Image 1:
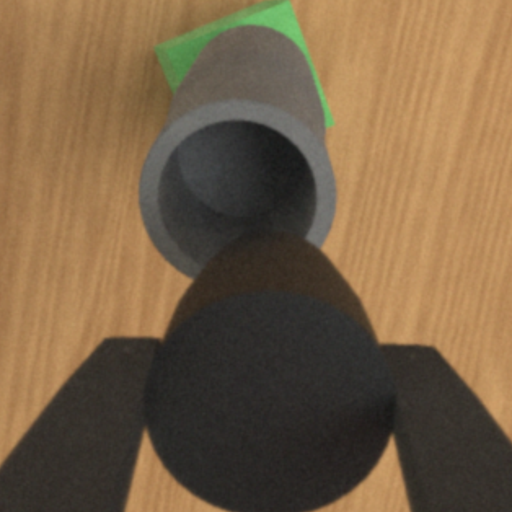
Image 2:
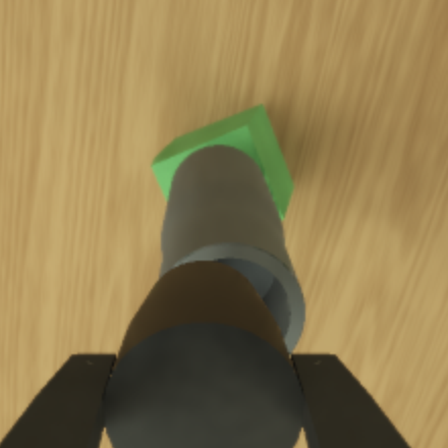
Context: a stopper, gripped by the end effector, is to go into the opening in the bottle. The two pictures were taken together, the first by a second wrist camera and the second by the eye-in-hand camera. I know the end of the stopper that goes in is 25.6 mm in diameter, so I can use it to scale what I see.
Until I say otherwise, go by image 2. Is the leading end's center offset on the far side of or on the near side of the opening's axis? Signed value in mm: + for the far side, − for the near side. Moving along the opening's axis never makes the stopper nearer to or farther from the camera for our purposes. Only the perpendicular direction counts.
-9

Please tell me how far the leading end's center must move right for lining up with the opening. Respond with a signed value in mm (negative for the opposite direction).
5

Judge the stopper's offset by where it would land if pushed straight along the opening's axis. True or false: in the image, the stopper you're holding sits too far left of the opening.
True
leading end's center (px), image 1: (270, 300)
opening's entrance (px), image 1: (237, 199)
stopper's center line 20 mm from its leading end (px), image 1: (269, 359)
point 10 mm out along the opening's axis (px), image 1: (235, 216)
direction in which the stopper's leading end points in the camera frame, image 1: [0.00, -0.31, 0.95]
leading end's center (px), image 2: (203, 315)
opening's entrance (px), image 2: (229, 316)
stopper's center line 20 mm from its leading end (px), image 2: (203, 369)
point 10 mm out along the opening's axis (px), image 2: (231, 335)
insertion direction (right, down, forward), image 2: [0.00, -0.34, 0.94]
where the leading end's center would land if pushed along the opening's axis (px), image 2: (203, 276)
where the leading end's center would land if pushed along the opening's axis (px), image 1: (270, 251)
